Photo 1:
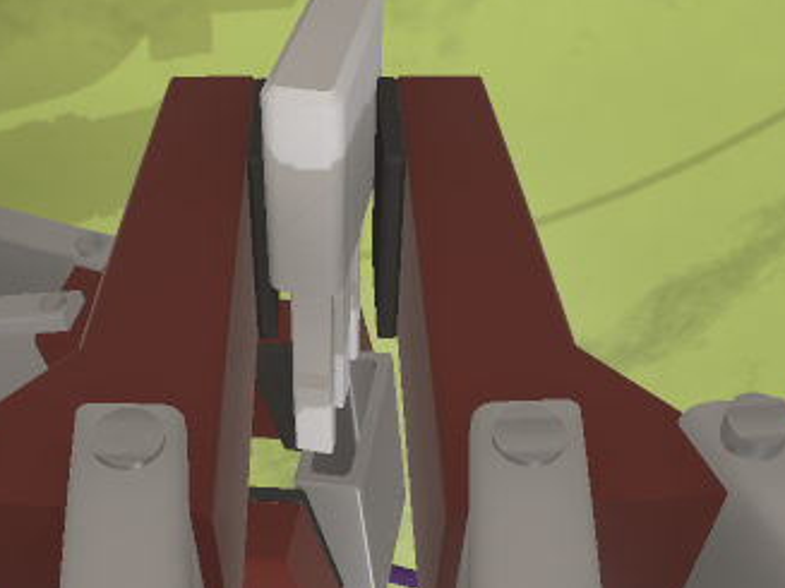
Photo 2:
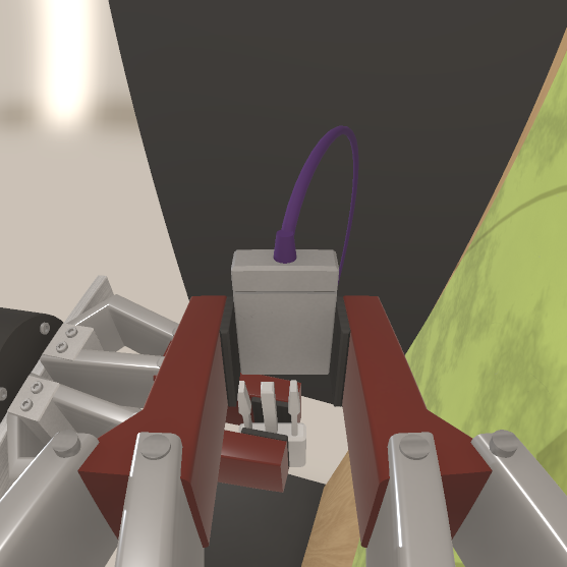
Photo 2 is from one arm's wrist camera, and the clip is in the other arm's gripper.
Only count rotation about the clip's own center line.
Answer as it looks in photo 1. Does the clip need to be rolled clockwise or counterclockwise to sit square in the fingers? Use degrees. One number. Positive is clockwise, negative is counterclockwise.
-12
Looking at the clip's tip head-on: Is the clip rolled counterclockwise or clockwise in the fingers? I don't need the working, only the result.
counterclockwise
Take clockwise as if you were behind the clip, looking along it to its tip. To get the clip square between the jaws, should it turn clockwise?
no
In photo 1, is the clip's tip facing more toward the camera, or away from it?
away
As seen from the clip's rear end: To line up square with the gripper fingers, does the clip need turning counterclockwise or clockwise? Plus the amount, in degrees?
12° counterclockwise
